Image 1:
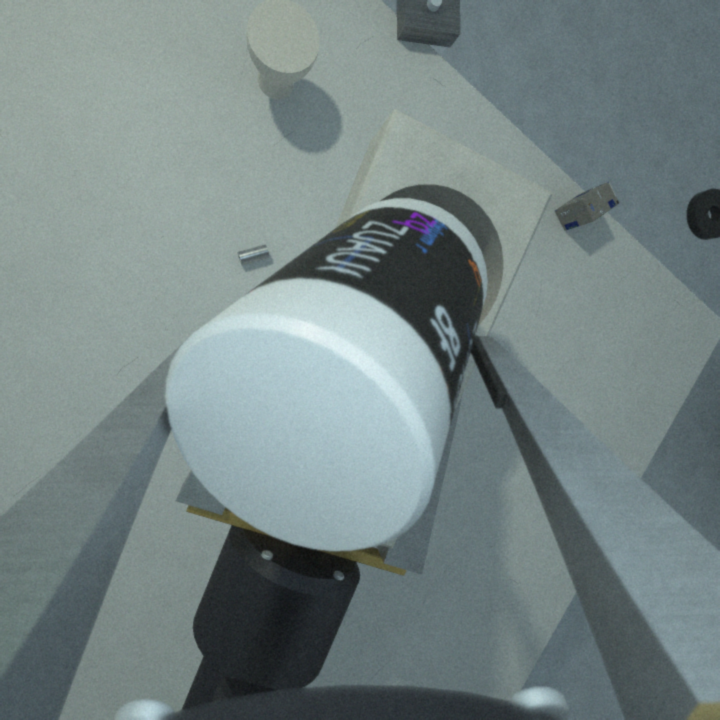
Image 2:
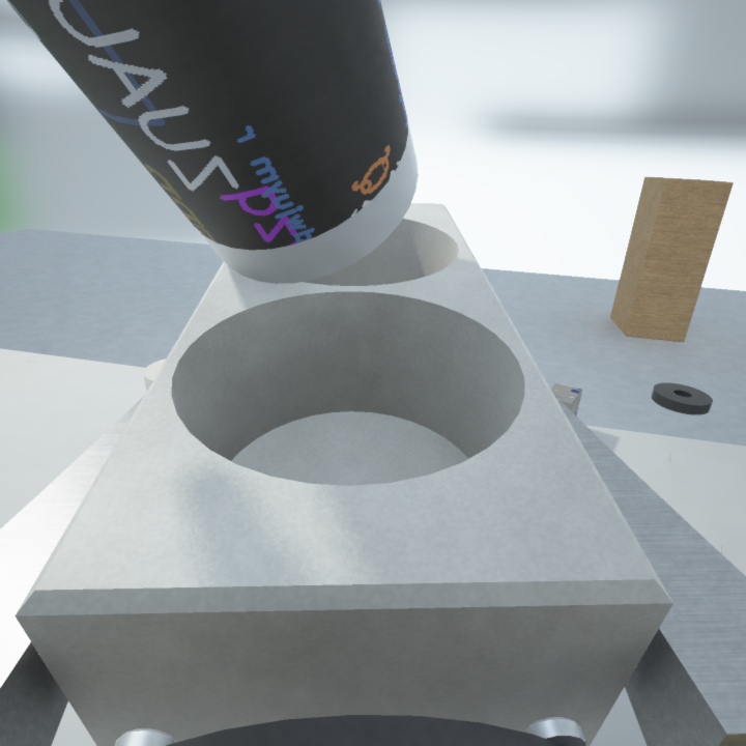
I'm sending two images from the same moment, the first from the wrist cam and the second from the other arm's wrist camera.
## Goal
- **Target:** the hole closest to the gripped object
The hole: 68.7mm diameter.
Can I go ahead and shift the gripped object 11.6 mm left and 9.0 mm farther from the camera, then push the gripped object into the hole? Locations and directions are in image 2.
Not yet. That move goes the wrong way. Tilt the gripped object's rear end 18.2 degrees right and 29.6 degrees farther from the camera, pivoting on its leading end. Move the gripped object 11.6 mm right and 9.0 mm farther from the camera. Then push it straight in.
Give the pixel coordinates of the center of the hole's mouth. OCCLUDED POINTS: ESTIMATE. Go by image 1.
[427, 269]
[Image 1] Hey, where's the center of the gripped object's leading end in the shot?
[405, 280]
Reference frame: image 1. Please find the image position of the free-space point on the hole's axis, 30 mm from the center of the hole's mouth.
[452, 269]
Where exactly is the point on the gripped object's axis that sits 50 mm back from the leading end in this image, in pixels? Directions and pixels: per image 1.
[365, 338]
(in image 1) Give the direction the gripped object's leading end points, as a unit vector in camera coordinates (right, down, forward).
[0.32, -0.48, 0.82]
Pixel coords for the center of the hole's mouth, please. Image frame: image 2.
[351, 243]
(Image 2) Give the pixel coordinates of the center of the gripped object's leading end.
[312, 197]
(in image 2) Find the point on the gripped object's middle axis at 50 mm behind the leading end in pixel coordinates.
[221, 15]
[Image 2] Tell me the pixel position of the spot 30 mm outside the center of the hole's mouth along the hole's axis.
[351, 141]
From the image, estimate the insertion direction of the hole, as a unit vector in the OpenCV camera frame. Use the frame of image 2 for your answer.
[-0.02, 0.84, 0.55]
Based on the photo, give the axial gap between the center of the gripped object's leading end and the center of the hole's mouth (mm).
16.6 mm
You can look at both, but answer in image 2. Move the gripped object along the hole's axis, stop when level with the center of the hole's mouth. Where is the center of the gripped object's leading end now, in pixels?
[314, 253]
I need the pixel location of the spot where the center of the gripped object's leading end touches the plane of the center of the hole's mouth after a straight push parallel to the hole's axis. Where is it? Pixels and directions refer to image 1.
[395, 279]
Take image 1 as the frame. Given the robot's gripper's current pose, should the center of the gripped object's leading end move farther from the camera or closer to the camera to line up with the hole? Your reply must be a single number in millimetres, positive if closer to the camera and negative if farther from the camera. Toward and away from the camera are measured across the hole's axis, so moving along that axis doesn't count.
-13.9
